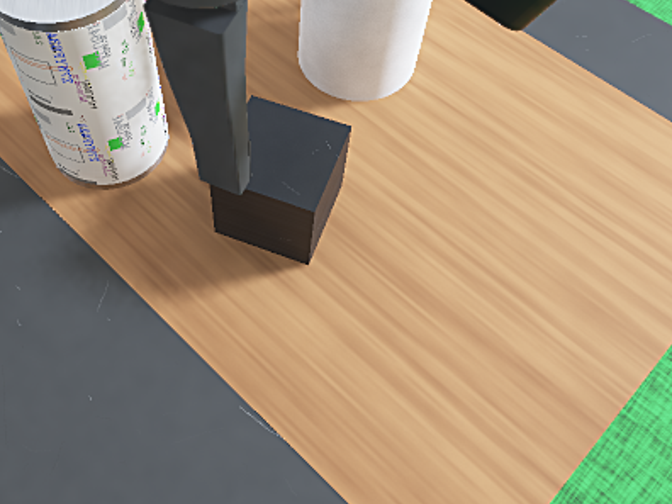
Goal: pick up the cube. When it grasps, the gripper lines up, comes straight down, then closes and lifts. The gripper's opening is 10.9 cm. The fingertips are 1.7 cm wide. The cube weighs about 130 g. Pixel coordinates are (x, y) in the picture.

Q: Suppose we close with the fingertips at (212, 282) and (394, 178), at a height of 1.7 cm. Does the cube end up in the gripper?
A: No.
